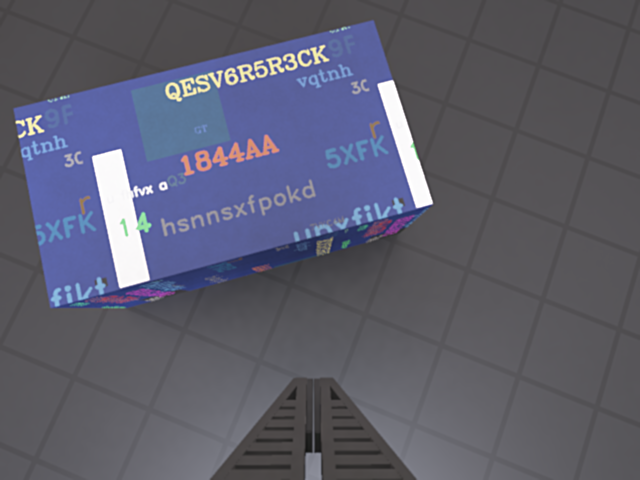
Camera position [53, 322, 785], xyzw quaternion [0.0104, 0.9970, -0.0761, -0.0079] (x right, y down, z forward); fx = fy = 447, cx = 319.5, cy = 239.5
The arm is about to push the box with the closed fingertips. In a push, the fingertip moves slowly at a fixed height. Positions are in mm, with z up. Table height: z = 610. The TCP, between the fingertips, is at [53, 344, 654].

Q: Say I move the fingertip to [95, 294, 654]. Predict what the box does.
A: It slides, and turns clockwise by about 20° (seen from above).
